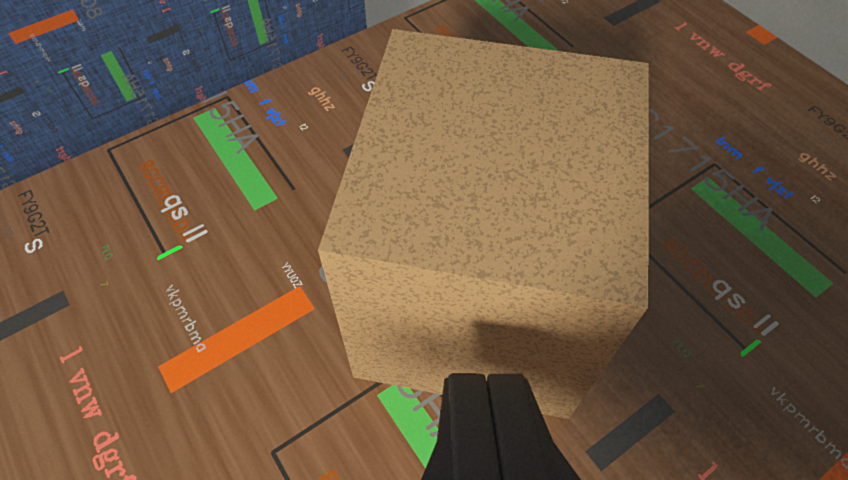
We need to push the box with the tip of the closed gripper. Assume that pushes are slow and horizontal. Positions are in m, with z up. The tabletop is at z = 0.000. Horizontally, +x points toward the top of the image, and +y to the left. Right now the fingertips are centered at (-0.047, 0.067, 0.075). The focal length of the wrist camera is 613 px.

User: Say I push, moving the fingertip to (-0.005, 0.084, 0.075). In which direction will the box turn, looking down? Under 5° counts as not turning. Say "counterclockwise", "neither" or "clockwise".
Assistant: clockwise

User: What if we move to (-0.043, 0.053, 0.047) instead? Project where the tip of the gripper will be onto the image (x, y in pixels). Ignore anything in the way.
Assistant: (525, 431)

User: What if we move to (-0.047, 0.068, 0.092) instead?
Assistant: (487, 393)

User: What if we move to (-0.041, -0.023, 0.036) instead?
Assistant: (776, 434)

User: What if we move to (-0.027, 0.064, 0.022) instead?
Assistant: (477, 401)

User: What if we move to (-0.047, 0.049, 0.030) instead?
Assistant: (530, 460)

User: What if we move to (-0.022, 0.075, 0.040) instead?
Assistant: (441, 367)

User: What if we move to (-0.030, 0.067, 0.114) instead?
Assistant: (496, 269)
